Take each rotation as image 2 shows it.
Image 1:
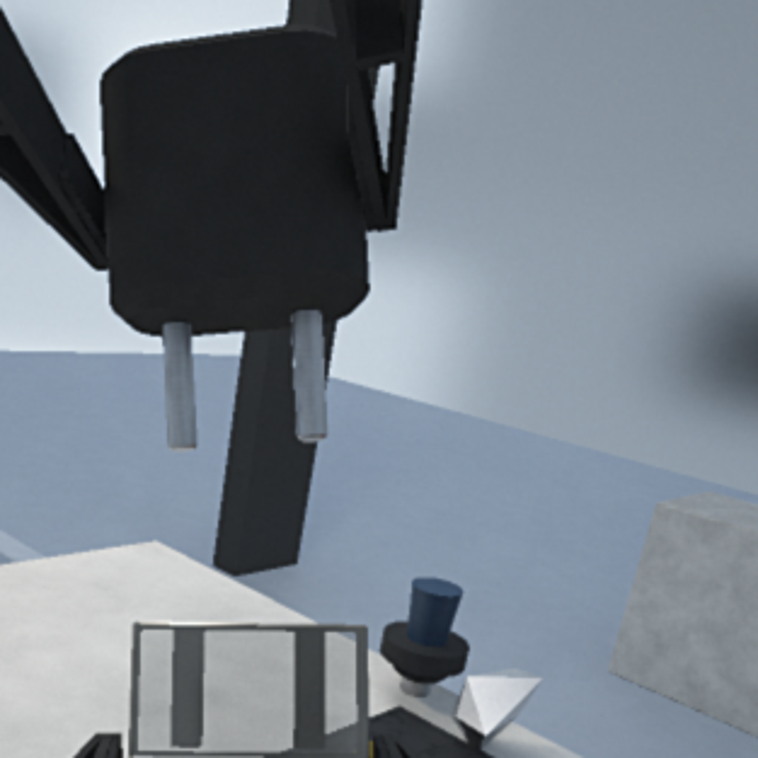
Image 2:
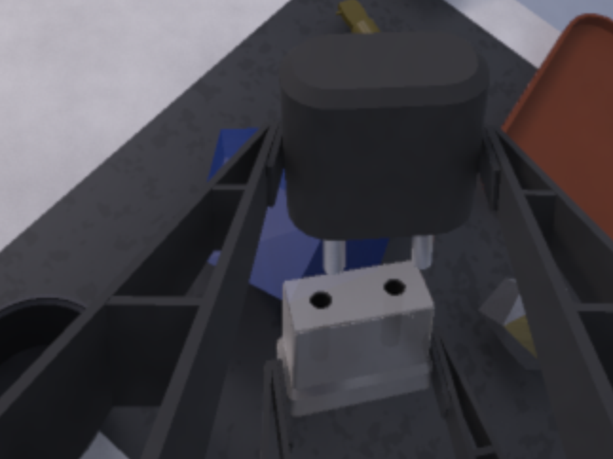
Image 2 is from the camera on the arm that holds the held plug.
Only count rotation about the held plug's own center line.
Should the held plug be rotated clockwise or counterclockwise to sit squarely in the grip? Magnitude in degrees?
Clockwise, 5°
